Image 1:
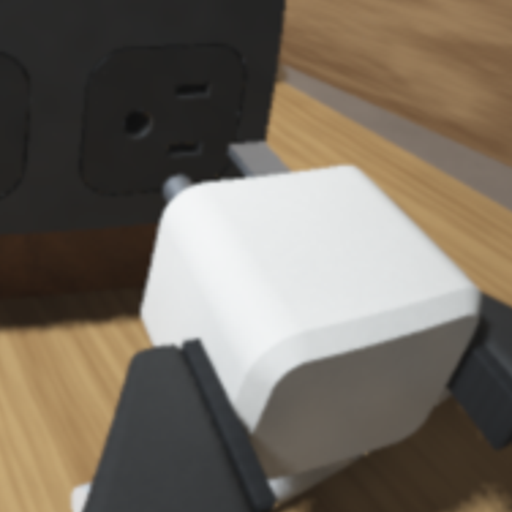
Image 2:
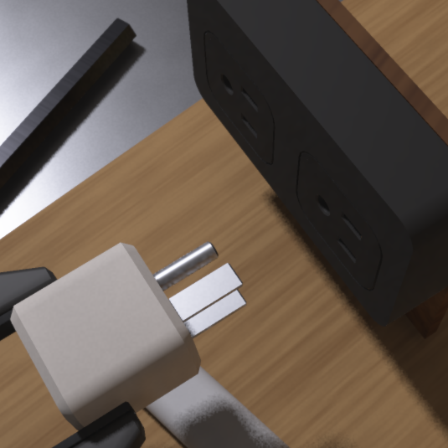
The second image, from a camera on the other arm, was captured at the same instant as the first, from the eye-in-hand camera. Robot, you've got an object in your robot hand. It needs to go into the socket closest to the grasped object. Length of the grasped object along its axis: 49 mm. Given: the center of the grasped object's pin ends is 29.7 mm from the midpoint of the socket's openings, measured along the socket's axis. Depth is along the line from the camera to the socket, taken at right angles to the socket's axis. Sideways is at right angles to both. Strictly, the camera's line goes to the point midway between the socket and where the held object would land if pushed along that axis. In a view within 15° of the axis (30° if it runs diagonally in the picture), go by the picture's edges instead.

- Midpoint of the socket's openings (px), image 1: [165, 121]
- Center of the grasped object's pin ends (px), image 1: [209, 183]
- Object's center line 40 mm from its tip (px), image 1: [325, 354]
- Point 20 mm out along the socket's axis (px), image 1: [204, 166]
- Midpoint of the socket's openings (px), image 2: [336, 222]
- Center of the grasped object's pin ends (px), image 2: [227, 267]
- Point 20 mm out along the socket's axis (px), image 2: [269, 262]
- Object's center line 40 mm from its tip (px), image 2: [81, 356]
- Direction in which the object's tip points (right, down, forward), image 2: [0.84, -0.51, 0.17]
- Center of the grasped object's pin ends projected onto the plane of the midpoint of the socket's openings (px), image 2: [328, 207]
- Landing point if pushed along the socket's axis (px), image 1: [149, 113]
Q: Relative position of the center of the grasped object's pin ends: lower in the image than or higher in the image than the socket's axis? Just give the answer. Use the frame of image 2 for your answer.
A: Higher
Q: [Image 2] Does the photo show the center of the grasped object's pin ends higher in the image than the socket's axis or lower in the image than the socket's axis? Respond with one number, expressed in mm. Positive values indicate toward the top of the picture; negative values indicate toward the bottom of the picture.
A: 4
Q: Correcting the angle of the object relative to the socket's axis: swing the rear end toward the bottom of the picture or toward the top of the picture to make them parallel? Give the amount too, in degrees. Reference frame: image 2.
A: Up, 0.9°
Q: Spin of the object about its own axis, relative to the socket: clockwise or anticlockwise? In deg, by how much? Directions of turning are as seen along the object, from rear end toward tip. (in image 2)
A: 0.0°
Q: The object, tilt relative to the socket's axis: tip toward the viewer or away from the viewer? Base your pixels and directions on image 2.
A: Toward
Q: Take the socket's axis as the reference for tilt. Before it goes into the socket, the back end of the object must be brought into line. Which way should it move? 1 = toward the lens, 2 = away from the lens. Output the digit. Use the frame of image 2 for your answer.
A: 1
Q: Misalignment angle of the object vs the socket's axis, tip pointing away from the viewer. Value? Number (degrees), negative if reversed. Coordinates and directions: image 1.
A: -2.7
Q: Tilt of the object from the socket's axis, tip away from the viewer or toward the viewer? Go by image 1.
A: Toward
